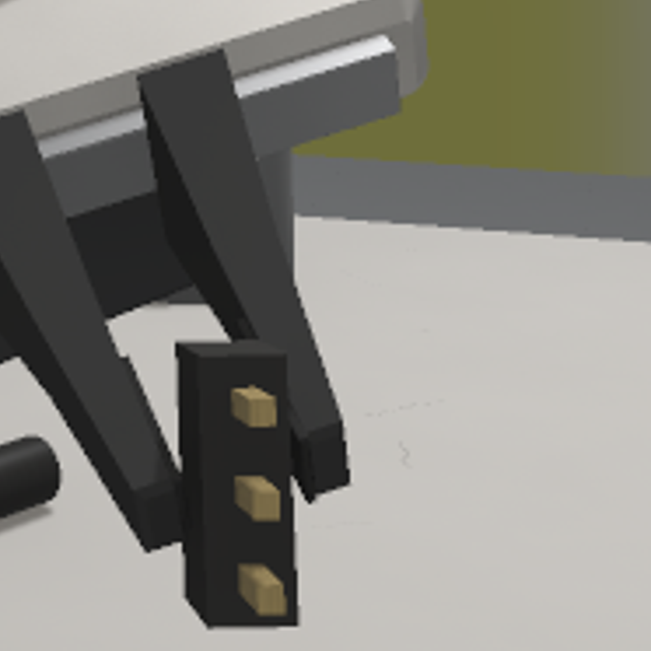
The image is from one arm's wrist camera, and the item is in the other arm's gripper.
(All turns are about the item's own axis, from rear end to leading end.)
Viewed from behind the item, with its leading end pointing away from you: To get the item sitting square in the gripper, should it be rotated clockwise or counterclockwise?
Clockwise
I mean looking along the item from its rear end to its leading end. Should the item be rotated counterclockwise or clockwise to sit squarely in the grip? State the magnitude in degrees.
Clockwise, 16°
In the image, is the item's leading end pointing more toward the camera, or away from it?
Toward
